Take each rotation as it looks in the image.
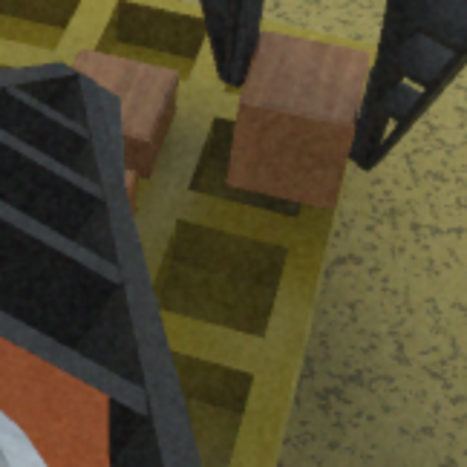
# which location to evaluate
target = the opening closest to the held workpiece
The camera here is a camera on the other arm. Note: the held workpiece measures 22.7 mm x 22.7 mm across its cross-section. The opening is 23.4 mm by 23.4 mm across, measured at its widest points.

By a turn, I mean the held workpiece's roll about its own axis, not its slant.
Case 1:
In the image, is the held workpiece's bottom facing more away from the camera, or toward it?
away

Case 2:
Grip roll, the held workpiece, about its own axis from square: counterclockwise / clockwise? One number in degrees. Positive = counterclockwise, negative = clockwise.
27.5

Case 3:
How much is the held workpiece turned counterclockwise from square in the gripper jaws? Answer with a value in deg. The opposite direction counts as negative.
27.5
